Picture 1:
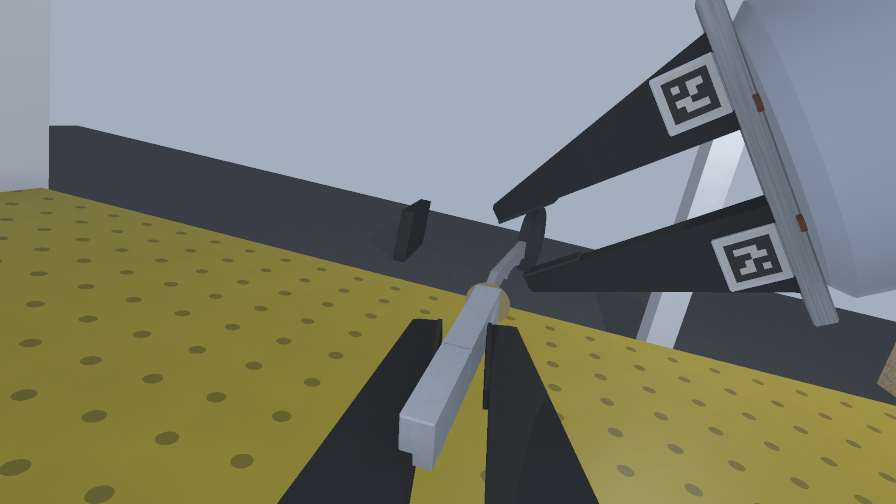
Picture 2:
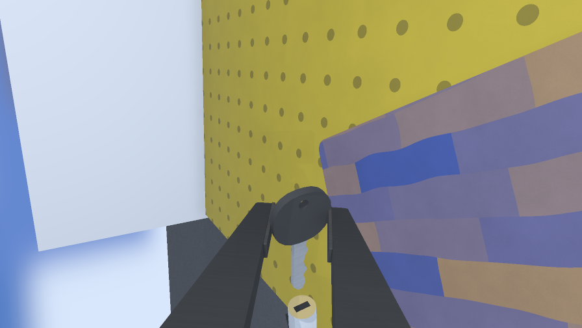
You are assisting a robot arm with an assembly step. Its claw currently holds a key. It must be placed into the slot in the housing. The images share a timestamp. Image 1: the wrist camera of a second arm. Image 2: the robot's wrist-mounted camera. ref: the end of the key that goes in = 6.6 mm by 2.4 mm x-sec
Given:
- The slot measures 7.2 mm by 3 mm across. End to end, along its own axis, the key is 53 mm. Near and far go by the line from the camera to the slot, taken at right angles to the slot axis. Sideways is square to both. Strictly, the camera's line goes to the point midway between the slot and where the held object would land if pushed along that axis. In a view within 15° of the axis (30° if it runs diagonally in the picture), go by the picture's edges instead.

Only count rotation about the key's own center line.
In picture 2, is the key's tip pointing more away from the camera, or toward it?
Away
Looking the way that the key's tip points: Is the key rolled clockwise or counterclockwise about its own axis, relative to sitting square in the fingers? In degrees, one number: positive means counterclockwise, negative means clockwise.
31
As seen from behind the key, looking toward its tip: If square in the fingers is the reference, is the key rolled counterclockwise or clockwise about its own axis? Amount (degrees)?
Counterclockwise, 31 degrees
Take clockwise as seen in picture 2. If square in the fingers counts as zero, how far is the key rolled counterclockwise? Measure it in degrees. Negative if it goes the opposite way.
31
